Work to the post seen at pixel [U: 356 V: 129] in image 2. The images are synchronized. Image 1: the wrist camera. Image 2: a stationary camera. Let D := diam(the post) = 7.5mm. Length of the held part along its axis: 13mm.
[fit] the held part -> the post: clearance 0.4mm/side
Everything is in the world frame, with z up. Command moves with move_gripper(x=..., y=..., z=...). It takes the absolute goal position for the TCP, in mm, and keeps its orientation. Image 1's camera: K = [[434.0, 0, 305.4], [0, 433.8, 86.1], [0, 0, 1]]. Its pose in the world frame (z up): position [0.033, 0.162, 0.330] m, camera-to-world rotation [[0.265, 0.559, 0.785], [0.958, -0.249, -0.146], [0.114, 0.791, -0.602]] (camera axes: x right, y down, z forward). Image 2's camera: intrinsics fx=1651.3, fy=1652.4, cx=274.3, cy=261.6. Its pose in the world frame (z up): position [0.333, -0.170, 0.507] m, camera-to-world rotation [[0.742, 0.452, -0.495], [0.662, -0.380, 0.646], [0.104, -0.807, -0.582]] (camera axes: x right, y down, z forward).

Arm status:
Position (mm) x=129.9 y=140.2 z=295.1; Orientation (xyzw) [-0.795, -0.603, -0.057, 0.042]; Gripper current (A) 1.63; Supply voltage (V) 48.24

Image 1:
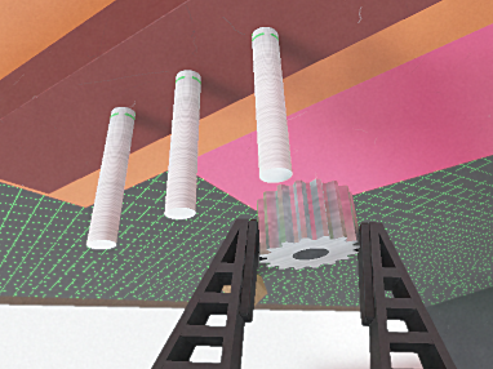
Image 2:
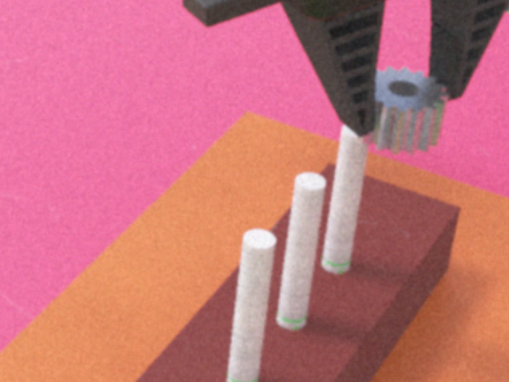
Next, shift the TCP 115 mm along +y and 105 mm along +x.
move_gripper(x=234.9, y=255.2, z=295.1)

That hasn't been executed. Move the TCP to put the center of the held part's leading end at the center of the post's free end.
move_gripper(x=119.8, y=136.6, z=292.2)
